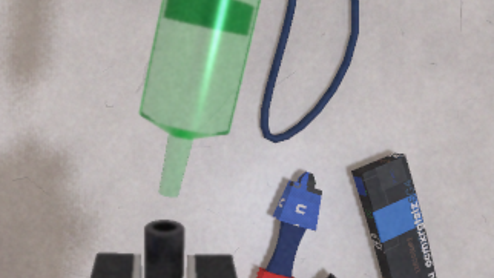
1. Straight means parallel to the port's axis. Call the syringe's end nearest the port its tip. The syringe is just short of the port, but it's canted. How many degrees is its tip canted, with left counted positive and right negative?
+11.1°
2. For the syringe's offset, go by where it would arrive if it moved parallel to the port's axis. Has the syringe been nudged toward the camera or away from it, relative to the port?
Toward it
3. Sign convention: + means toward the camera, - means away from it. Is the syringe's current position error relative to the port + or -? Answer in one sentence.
The error is +.
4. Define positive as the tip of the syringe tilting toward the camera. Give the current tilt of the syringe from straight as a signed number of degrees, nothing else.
3.6
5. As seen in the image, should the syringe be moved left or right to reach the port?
Left
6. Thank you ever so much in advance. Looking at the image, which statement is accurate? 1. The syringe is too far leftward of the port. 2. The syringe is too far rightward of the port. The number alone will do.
2
